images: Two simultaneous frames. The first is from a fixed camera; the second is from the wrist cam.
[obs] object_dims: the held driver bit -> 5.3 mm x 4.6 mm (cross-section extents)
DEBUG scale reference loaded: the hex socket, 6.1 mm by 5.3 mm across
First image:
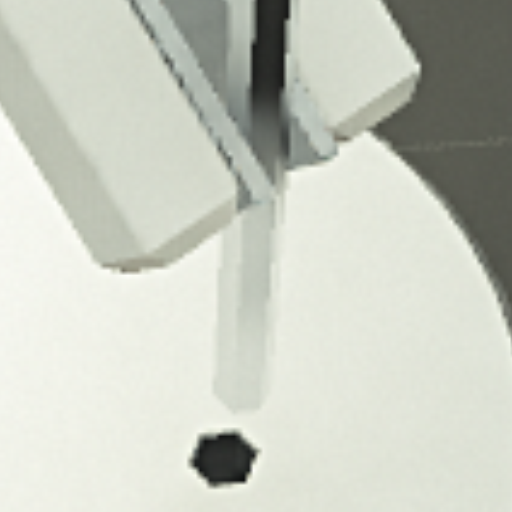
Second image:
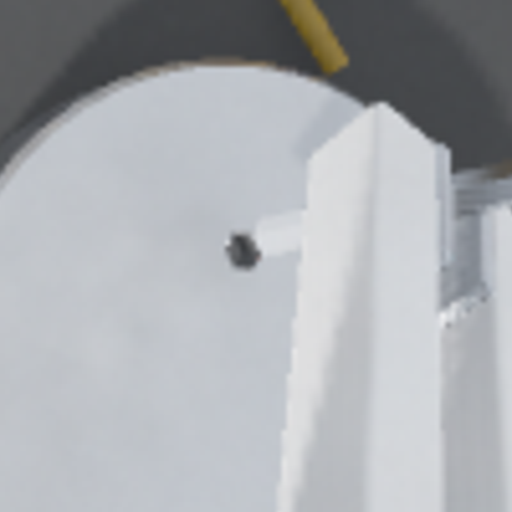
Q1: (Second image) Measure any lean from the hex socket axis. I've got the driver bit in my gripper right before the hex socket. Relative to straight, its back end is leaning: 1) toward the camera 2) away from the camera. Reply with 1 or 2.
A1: 2

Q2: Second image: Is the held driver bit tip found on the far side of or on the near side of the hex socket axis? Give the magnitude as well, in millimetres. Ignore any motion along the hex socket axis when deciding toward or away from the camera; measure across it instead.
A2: near side, 1.4 mm

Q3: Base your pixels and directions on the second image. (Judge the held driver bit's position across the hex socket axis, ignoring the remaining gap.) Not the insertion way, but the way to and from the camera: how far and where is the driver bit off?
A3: 1.4 mm too close to the camera

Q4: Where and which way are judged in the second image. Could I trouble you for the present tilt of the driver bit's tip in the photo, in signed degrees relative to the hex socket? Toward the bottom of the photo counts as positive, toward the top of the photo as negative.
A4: +2°

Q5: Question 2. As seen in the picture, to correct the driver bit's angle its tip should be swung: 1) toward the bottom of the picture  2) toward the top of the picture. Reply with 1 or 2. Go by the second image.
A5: 2

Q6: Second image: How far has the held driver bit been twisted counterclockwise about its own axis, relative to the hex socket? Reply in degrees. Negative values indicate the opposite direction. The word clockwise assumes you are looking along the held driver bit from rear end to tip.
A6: 0

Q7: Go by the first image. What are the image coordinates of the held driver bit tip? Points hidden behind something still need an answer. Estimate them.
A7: (242, 391)

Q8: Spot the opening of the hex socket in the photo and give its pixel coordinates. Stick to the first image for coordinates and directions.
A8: (224, 457)

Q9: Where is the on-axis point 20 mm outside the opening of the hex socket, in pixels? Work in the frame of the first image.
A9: (223, 337)

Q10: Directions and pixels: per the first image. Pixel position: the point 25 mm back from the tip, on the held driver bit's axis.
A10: (251, 241)

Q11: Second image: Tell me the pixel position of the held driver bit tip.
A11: (267, 236)

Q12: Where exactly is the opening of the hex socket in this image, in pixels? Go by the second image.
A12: (244, 250)

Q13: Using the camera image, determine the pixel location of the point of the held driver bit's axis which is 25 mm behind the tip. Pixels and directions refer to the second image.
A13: (370, 214)

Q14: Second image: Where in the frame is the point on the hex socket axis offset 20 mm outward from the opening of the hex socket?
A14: (316, 239)

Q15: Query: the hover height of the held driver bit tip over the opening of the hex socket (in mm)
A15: 9.5 mm

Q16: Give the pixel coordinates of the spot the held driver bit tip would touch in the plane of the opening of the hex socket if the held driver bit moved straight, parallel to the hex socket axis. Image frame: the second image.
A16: (235, 241)

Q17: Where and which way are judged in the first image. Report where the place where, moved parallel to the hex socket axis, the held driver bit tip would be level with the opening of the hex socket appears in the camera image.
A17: (242, 446)

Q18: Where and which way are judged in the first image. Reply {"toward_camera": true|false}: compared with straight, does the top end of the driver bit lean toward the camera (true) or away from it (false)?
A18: {"toward_camera": true}

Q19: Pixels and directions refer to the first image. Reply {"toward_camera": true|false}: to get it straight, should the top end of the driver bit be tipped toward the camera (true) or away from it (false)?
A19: {"toward_camera": false}
